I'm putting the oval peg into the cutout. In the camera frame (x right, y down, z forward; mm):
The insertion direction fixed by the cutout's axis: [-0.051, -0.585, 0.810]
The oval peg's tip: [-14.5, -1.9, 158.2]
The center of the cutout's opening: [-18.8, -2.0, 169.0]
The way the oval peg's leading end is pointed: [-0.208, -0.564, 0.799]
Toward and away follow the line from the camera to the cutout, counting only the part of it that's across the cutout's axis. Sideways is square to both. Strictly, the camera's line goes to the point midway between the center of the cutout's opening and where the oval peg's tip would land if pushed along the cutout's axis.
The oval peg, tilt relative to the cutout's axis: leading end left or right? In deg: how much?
left, 9 degrees
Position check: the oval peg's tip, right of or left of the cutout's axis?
right
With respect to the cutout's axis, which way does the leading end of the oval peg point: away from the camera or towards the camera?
away
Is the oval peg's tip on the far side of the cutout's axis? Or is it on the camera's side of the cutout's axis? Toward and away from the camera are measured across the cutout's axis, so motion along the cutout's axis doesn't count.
camera's side
